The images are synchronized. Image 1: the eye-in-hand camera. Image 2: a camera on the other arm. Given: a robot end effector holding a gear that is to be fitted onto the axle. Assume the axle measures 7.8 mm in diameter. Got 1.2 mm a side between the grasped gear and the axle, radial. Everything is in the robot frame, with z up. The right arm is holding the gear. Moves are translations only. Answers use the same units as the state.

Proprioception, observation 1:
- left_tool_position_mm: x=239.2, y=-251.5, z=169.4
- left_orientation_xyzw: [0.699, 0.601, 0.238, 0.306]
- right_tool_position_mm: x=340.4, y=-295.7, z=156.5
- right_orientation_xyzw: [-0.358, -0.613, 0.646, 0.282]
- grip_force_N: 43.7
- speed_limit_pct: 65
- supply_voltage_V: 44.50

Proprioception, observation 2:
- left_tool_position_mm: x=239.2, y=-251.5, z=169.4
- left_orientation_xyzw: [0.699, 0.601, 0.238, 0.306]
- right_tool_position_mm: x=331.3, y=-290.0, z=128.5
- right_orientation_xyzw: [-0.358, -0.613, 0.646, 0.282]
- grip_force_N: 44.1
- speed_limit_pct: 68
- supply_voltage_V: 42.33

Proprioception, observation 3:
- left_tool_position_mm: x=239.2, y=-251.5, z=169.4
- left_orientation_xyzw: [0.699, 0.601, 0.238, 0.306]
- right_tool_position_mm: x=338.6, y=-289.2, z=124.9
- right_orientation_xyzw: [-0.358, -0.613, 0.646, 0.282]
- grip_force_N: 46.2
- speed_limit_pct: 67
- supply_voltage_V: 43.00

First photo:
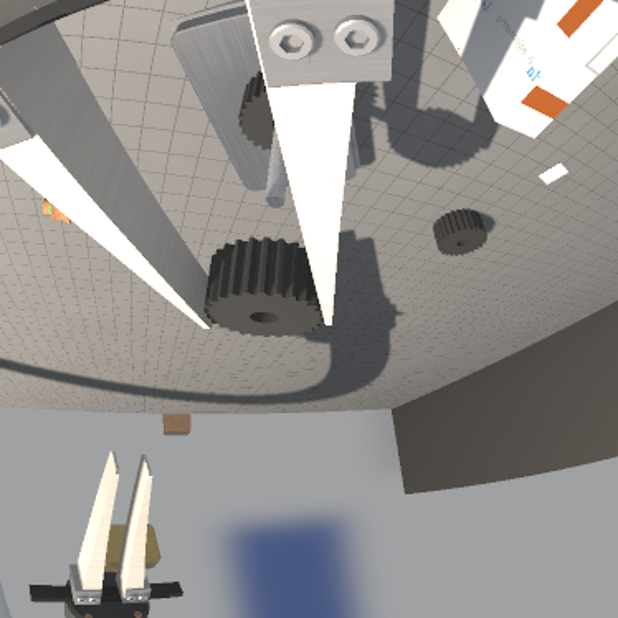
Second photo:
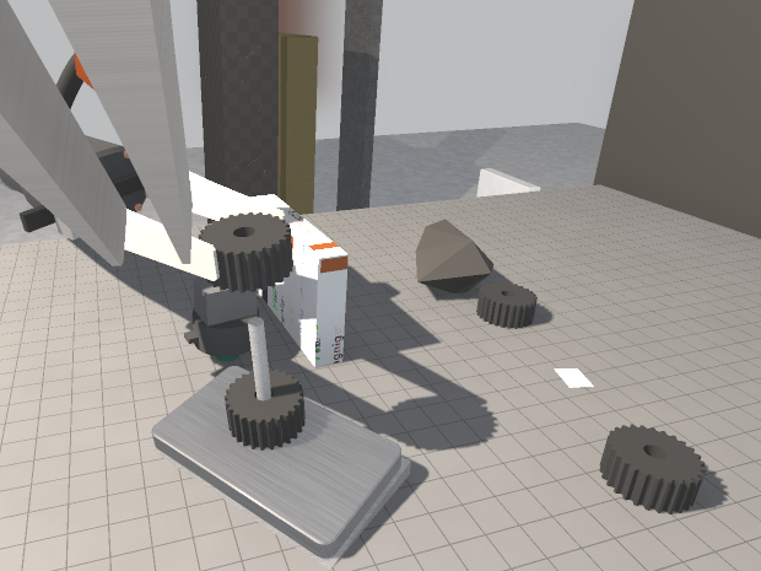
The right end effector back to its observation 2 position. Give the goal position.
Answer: x=331.3, y=-290.0, z=128.5

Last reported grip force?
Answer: 46.2 N

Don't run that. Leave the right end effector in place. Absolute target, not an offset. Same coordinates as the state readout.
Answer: x=338.6, y=-289.2, z=124.9
